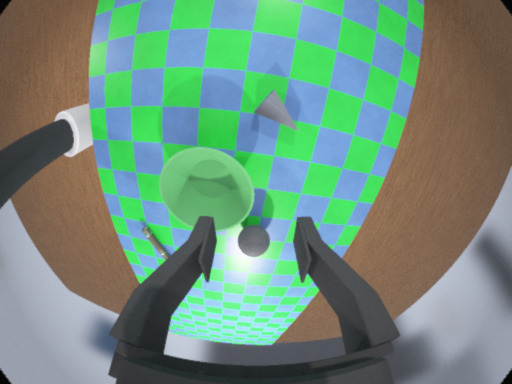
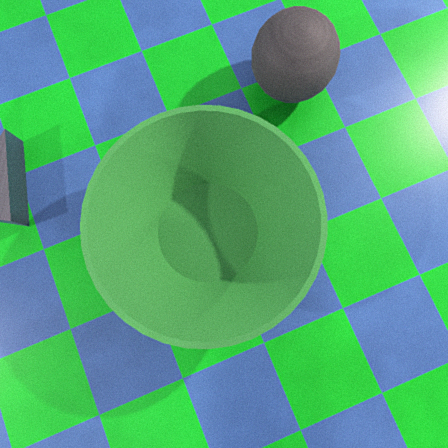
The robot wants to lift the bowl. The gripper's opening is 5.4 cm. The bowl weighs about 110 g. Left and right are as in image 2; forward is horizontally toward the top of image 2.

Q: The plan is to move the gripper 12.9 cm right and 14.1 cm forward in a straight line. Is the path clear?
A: Yes
